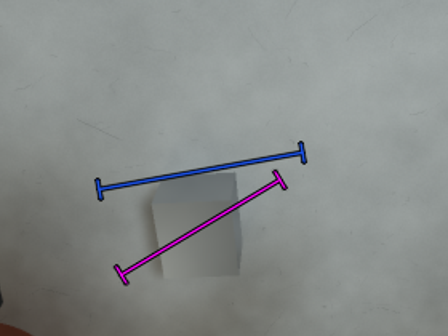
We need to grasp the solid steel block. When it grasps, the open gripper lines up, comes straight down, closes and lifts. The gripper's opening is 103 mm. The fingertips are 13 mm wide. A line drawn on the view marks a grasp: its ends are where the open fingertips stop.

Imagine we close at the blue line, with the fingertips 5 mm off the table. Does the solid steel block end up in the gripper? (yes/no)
no
